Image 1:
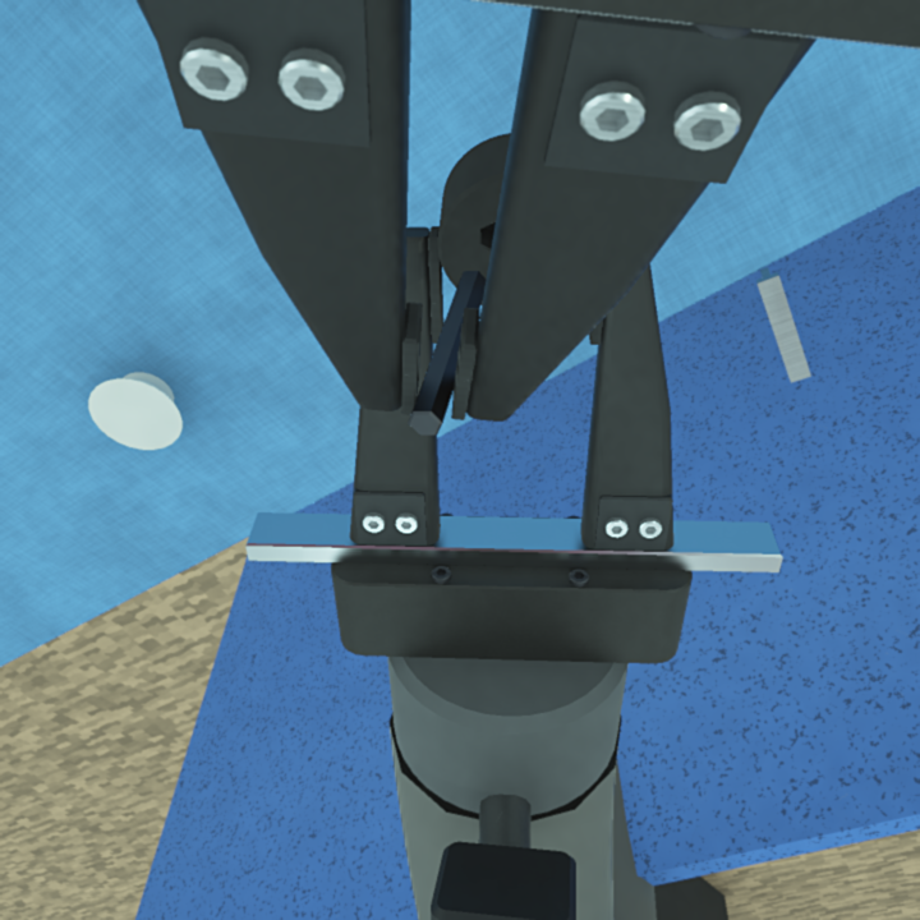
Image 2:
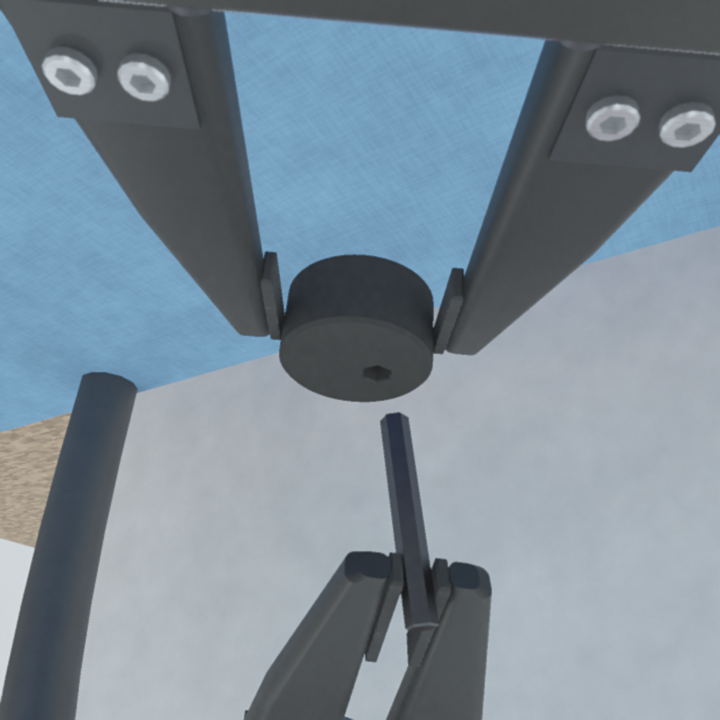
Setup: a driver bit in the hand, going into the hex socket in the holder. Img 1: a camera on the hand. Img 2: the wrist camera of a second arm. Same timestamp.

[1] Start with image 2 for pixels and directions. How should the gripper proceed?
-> Tilt the driver bit's back end 9 degrees to the left, pivoting on its tip. Roll it 20 degrees anticlockwise, as seen from its back end. Move the driver bit 4 mm to the left and 2 mm away from the viewer. Then push it straight in.
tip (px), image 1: (473, 281)
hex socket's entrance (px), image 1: (495, 237)
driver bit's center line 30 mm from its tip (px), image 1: (437, 387)
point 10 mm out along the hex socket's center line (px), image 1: (494, 267)
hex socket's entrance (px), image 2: (376, 374)
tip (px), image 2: (393, 417)
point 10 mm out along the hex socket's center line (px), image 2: (373, 417)
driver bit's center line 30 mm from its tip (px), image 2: (415, 574)
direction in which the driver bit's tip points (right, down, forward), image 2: [-0.09, -0.84, 0.54]
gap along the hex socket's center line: 11 mm
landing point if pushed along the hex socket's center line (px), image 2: (396, 370)
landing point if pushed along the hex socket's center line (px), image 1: (475, 248)
